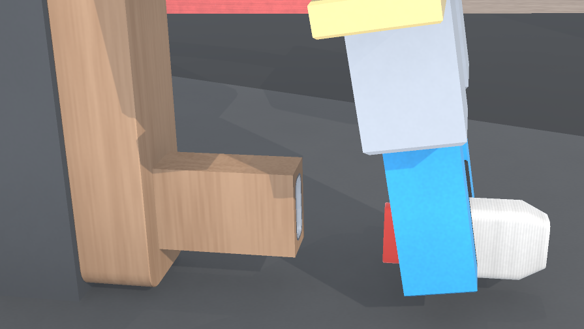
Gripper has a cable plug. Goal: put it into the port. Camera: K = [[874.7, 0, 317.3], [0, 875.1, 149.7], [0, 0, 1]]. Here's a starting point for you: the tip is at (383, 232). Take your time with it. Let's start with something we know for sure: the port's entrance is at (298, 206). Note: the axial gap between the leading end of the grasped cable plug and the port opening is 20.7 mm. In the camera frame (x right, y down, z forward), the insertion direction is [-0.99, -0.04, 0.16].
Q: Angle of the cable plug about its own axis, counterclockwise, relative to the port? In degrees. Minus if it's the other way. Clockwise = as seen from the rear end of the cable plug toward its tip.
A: 0

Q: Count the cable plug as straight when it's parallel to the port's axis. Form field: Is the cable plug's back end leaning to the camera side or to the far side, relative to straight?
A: The back end leans 4° to the far side.

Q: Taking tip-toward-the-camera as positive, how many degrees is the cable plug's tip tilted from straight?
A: 4 degrees
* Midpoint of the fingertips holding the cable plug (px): (443, 256)
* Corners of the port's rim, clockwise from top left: (300, 172), (301, 230), (297, 241), (295, 182)
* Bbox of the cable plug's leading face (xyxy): [382, 199, 385, 265]
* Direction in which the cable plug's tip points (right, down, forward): [-0.99, -0.04, 0.09]
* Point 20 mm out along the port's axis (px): (381, 211)
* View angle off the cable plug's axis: 89°
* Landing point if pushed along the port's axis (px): (299, 227)
